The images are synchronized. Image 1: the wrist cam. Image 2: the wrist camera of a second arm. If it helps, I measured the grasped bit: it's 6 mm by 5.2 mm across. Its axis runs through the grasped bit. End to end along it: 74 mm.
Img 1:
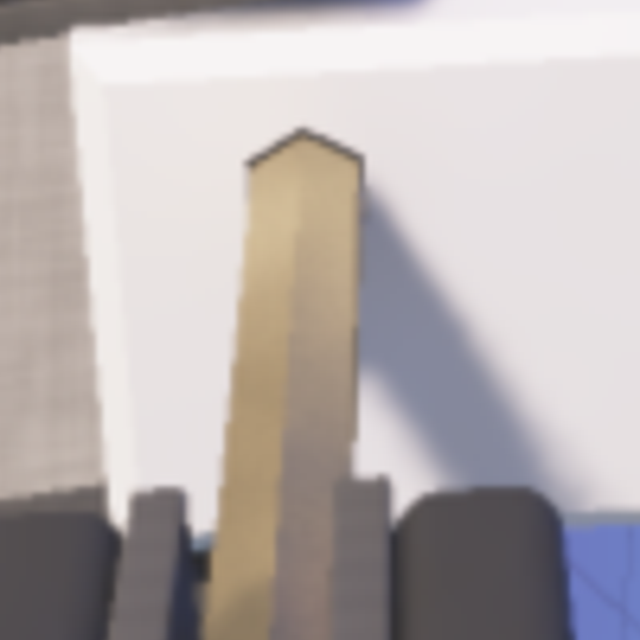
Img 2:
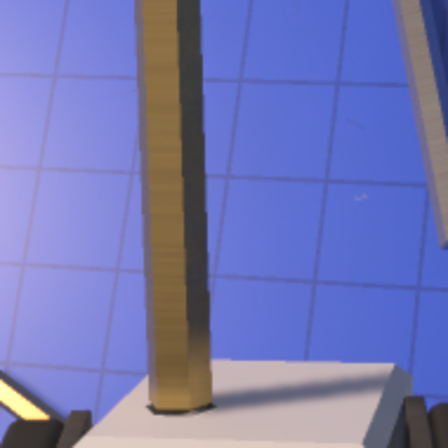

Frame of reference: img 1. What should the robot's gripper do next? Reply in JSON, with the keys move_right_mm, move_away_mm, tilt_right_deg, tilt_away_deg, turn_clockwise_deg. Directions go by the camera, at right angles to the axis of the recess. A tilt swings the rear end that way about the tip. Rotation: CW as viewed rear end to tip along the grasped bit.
{"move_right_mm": 0.0, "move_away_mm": 0.0, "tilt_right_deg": 0, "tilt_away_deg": 0, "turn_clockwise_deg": 0}
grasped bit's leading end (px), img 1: (306, 191)
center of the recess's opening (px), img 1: (306, 190)
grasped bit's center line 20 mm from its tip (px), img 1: (297, 346)
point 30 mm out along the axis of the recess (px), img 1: (292, 435)
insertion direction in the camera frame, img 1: [-0.01, -0.29, 0.96]
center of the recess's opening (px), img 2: (180, 406)
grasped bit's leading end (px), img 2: (180, 405)
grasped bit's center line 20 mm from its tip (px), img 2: (173, 188)
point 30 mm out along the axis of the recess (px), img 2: (169, 78)
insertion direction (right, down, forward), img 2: [0.01, 0.99, 0.16]
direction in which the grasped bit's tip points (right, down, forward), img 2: [0.01, 0.99, 0.16]
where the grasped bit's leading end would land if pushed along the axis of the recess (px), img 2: (180, 406)
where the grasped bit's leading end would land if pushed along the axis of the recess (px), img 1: (306, 190)
